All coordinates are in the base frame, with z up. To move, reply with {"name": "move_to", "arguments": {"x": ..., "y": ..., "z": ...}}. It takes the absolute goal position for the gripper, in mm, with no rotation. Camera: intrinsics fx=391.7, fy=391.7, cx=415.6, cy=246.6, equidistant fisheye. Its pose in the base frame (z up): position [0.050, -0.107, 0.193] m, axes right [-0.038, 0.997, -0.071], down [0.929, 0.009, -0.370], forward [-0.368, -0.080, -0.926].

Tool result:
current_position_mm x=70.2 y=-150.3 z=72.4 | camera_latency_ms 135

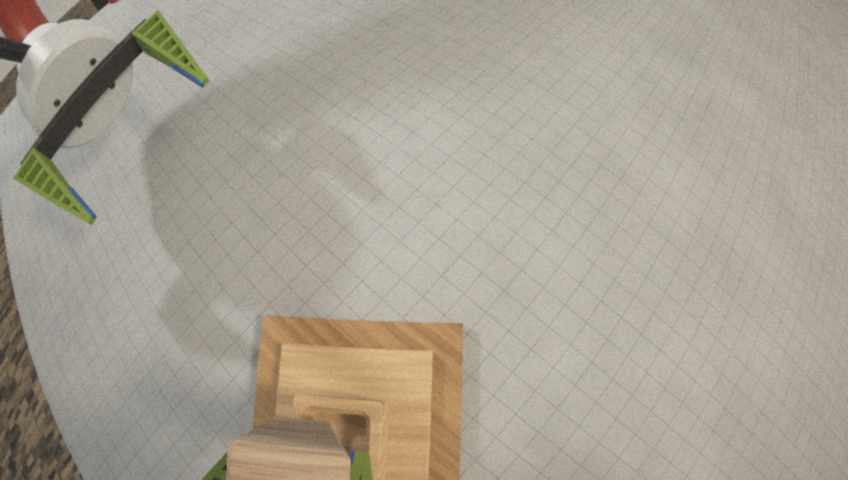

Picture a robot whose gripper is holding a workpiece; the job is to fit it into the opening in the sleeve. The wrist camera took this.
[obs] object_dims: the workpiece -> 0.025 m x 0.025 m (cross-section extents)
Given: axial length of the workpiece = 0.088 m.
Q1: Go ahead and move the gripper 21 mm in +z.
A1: {"name": "move_to", "arguments": {"x": 70.2, "y": -150.3, "z": 93.4}}
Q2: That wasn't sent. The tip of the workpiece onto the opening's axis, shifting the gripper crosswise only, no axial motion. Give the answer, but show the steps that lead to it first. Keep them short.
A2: Now at x=70.2 y=-150.3 z=72.4
Move by x=-3.3 y=13.4 z=0.0
x: 70.2 - 3.3 = 66.9
y: -150.3 + 13.4 = -136.9
z: 72.4 + 0.0 = 72.4
Answer: {"name": "move_to", "arguments": {"x": 66.9, "y": -136.9, "z": 72.4}}
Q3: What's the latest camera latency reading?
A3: 135 ms
